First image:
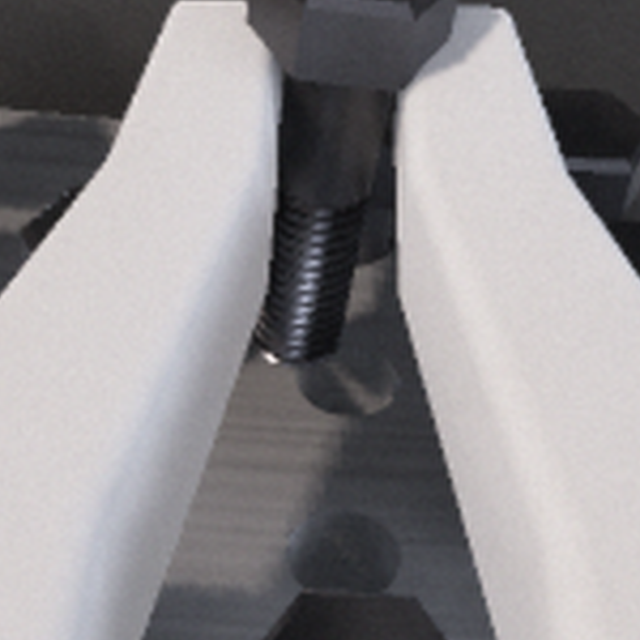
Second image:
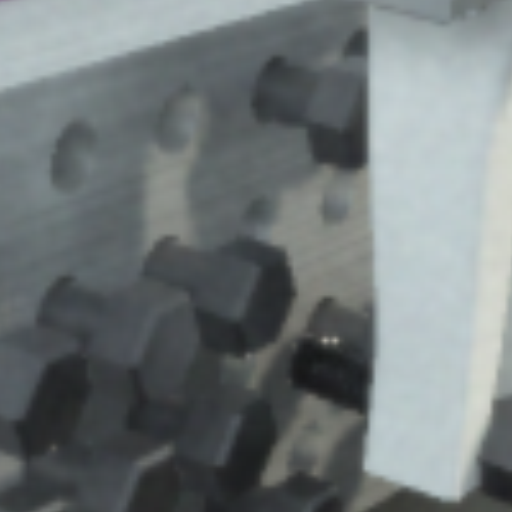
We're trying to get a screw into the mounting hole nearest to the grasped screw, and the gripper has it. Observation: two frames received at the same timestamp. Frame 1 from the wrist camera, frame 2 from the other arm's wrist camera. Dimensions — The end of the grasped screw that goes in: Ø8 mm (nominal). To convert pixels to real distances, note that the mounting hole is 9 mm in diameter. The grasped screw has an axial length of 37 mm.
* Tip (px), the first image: (293, 336)
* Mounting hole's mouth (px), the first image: (347, 378)
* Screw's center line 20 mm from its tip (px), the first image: (326, 153)
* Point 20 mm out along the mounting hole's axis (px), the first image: (367, 211)
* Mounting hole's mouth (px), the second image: (238, 367)
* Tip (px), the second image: (304, 360)
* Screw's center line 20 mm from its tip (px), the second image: (431, 411)
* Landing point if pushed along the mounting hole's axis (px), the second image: (260, 345)
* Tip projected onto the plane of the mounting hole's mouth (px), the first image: (289, 389)

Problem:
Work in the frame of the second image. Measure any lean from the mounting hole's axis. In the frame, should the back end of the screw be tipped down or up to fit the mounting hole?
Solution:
up

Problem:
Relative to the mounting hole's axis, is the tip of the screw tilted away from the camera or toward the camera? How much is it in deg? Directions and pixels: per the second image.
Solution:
3.3 degrees away

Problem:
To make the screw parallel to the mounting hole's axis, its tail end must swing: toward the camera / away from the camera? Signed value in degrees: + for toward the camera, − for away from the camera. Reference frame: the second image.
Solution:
-3.3

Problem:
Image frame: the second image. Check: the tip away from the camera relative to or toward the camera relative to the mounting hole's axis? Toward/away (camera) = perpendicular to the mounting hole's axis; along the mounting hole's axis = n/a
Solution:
Away

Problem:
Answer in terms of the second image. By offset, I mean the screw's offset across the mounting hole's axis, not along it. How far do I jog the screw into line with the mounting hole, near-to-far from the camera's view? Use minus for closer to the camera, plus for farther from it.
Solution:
-4 mm

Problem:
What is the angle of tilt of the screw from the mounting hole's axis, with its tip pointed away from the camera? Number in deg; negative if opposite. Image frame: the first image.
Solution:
-0.7
